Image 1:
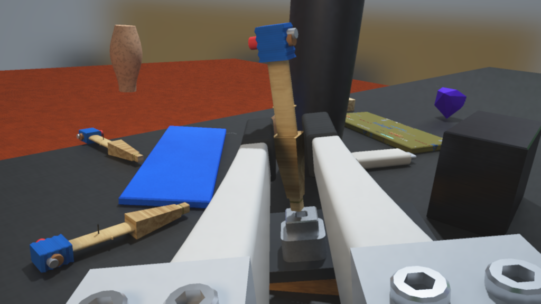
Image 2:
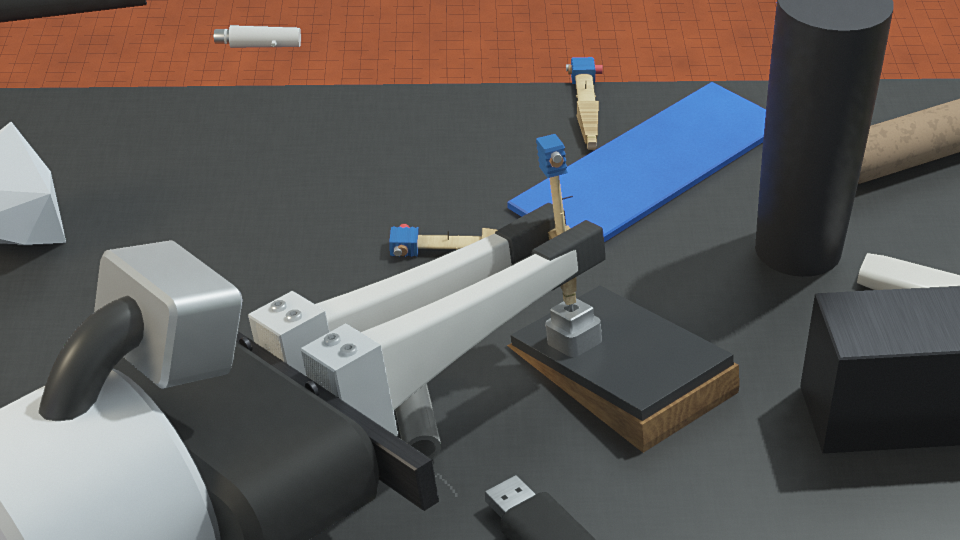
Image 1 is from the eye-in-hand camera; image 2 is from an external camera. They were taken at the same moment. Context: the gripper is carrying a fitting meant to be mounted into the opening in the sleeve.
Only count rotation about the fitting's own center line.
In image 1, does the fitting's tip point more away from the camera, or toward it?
Away
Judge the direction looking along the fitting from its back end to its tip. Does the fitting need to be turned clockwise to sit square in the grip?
No
